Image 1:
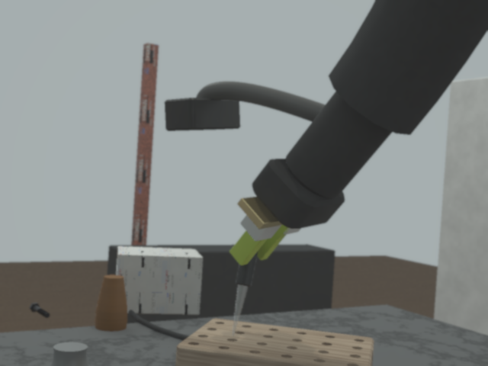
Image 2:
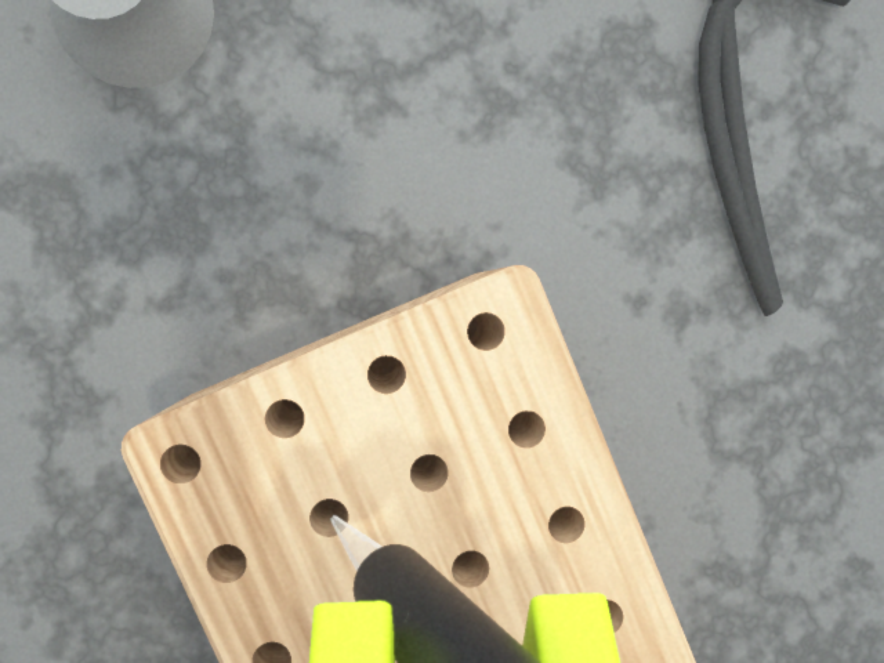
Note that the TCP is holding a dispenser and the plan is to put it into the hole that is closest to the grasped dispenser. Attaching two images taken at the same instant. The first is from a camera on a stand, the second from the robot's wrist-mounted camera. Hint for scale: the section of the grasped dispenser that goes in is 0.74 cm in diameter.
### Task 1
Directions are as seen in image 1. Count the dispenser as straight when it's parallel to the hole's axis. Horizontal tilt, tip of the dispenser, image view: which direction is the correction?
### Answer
Right
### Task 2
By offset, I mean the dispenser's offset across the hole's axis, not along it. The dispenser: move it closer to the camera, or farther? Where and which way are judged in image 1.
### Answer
Closer
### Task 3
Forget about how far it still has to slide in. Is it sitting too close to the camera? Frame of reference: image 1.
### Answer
No
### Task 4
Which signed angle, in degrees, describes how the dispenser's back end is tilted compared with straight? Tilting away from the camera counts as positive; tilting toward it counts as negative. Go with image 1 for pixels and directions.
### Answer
+13°
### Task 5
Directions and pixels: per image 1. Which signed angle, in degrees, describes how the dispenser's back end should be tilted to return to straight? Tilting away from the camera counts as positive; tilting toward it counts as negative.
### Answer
-13°
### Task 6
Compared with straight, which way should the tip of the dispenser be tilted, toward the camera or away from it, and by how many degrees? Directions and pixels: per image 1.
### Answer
Away from the camera, 13°
